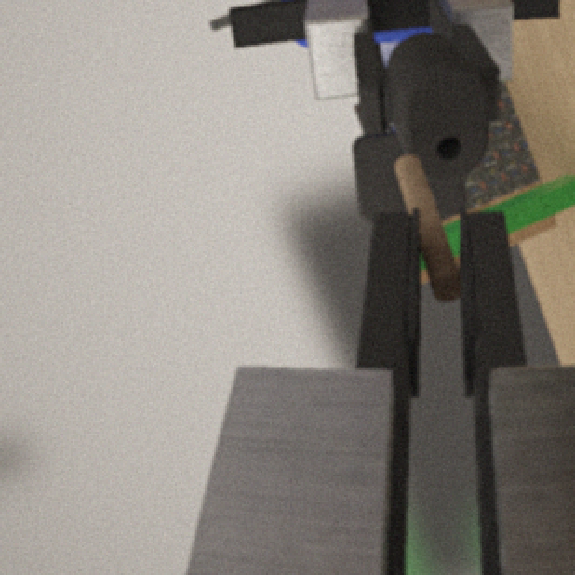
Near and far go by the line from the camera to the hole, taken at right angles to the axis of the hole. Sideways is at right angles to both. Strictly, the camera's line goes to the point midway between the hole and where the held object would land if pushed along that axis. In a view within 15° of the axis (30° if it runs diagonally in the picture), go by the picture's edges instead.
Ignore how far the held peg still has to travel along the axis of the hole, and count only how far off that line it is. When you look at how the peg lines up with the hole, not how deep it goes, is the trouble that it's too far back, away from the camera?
No
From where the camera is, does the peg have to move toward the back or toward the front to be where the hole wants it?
back
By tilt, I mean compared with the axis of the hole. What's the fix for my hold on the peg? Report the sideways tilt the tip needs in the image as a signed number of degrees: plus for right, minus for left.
-2°
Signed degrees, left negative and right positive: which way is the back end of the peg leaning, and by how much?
-2°
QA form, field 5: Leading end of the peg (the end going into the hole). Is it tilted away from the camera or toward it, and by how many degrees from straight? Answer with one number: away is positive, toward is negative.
-2°
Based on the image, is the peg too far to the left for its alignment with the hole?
Yes
